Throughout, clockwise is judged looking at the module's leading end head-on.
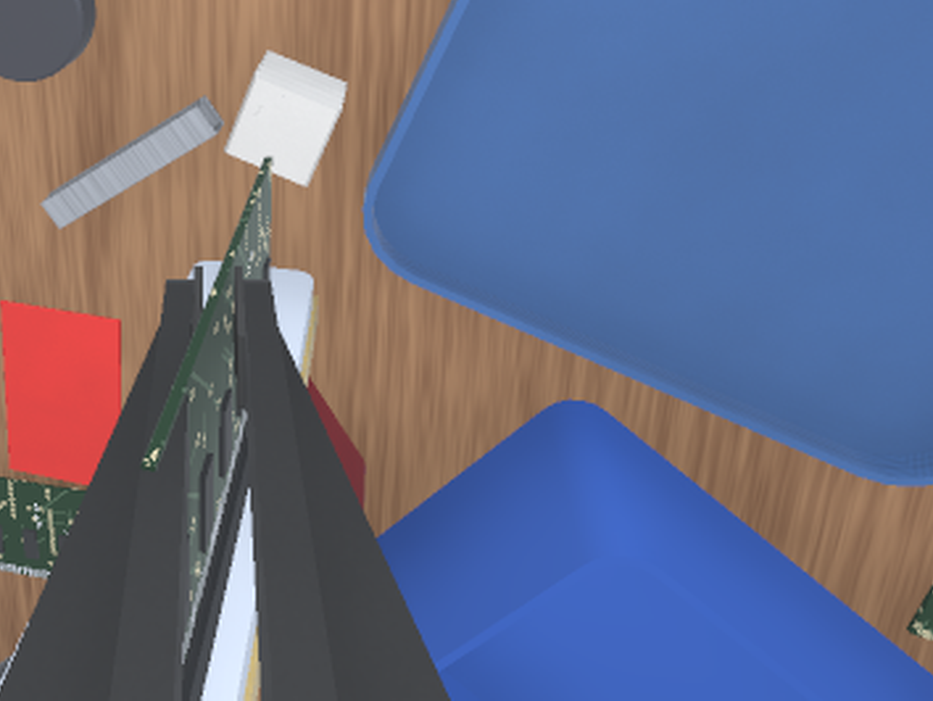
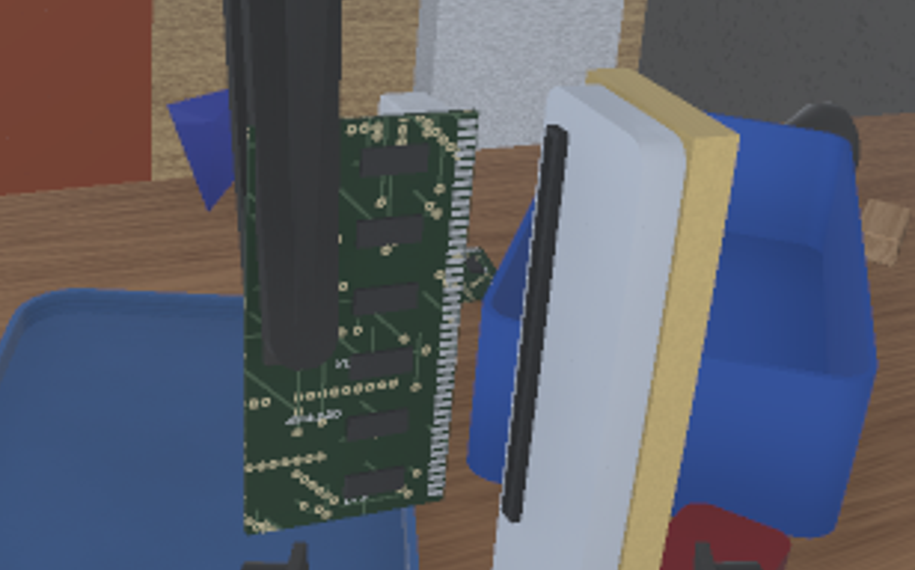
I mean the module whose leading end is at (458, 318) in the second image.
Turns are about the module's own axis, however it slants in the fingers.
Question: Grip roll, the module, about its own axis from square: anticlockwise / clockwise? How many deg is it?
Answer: Anticlockwise, 12 deg
